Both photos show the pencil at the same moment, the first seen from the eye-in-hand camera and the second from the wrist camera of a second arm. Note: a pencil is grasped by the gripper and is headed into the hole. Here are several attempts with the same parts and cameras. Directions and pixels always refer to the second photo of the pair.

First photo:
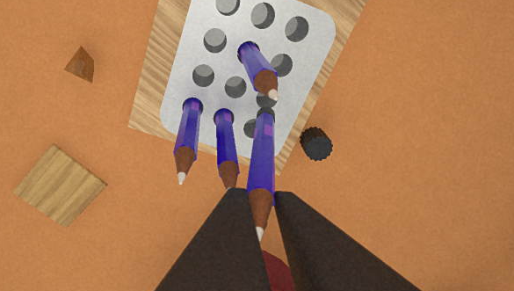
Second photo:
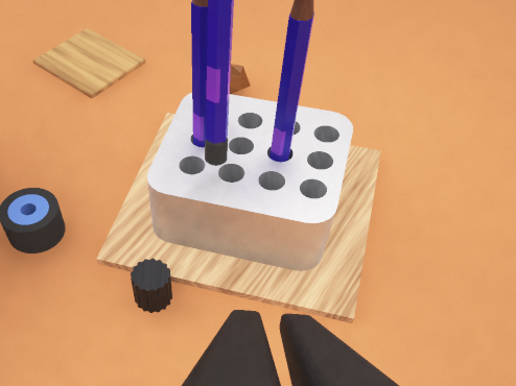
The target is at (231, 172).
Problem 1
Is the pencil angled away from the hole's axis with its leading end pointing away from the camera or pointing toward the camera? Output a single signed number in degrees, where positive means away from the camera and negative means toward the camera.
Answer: -9

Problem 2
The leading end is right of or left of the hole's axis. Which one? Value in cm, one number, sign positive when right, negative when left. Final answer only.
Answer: -0.67
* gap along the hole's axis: 0.64 cm

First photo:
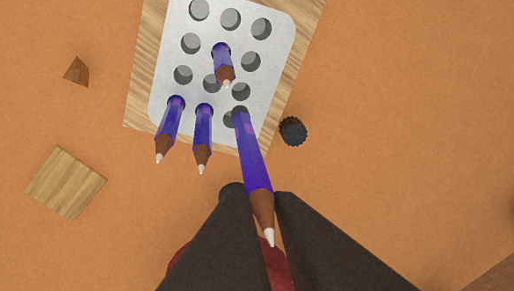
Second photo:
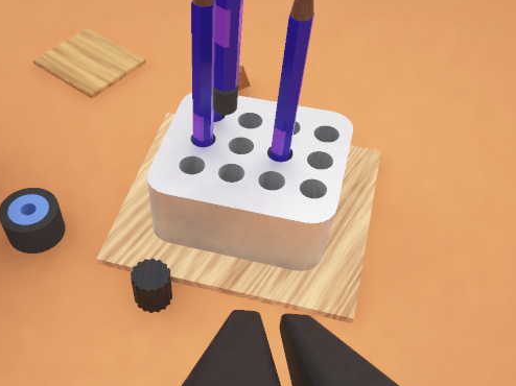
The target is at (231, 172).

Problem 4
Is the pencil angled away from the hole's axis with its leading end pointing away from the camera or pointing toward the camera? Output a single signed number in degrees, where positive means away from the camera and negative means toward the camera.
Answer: 0

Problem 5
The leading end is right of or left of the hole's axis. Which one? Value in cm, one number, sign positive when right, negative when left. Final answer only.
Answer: -0.39
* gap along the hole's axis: 3.00 cm

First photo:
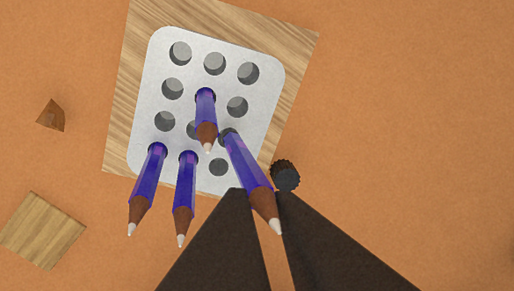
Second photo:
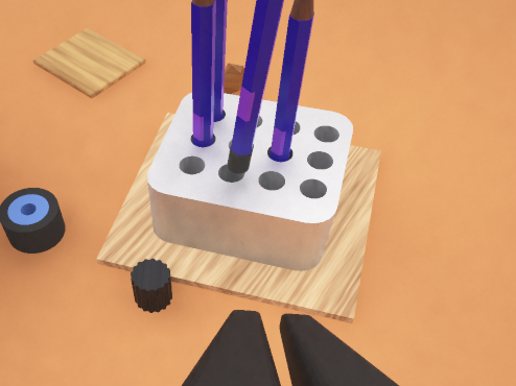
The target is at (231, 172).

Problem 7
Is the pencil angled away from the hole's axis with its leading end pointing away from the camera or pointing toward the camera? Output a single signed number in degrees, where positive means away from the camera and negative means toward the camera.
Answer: 2

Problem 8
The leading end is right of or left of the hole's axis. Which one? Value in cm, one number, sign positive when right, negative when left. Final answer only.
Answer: 0.25
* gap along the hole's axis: 0.37 cm

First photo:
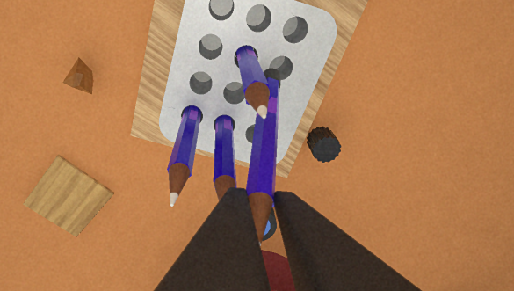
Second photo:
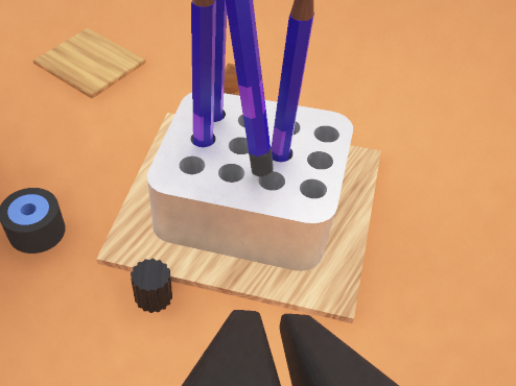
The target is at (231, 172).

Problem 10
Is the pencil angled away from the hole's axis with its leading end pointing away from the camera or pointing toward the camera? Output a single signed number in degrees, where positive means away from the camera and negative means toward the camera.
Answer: -7

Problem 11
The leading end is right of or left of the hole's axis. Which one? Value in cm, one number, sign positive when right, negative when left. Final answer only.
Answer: 1.30
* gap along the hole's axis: 0.10 cm

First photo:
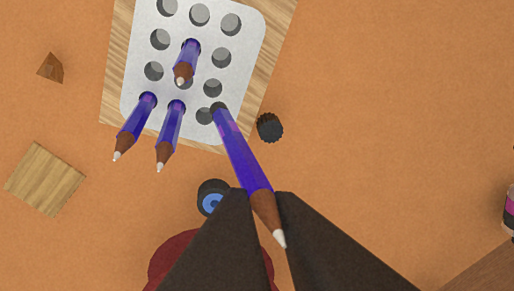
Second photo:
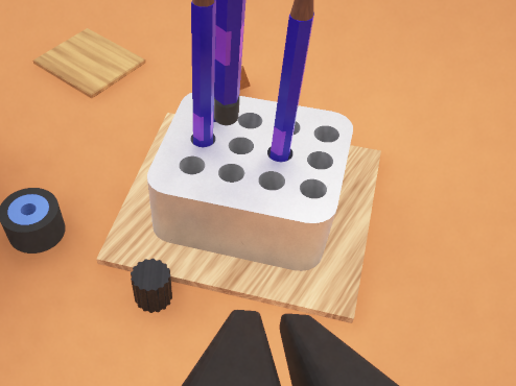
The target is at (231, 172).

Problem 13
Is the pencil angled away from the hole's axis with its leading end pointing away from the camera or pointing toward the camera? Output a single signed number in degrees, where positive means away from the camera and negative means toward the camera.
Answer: 8

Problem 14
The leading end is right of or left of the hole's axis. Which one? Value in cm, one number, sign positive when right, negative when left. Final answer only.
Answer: -0.32
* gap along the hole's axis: 3.02 cm
